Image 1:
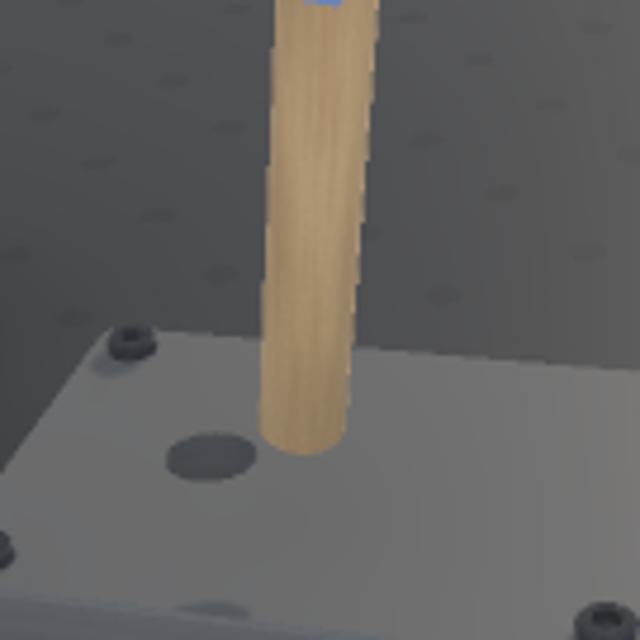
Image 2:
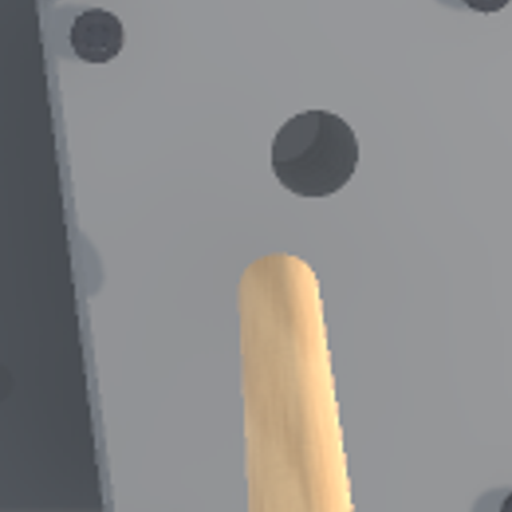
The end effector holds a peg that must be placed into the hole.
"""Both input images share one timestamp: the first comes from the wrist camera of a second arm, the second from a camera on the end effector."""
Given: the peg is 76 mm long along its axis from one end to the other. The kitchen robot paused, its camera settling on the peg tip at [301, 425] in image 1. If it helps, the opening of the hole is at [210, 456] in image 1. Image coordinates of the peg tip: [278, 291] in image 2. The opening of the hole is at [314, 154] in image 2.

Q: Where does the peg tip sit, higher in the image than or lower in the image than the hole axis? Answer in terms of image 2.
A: lower
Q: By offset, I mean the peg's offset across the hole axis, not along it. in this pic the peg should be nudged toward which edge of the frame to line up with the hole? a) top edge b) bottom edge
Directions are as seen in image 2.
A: a
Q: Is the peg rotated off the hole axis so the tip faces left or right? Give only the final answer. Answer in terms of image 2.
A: right
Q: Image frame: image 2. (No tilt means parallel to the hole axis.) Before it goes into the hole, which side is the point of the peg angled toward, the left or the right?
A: It's angled toward the right.
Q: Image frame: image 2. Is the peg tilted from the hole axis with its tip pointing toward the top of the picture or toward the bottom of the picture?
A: up
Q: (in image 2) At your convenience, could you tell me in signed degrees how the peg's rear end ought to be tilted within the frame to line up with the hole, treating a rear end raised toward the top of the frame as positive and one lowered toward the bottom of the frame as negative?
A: +9°
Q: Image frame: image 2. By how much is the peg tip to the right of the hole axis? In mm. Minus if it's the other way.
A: -6
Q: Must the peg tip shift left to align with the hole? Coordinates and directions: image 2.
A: no
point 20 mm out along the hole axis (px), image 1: [195, 292]
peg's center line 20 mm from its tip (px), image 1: [311, 265]
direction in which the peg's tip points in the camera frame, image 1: [0.00, 0.68, 0.73]
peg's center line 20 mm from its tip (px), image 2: [285, 367]
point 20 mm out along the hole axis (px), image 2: [348, 185]
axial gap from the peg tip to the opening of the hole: 10 mm
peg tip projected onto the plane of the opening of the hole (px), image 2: [265, 271]
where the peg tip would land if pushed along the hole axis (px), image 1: [306, 504]
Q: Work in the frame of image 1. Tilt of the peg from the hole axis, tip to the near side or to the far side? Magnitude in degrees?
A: far side, 10°
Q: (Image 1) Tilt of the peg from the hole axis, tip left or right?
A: left
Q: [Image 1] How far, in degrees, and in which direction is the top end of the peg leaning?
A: 5° to the right
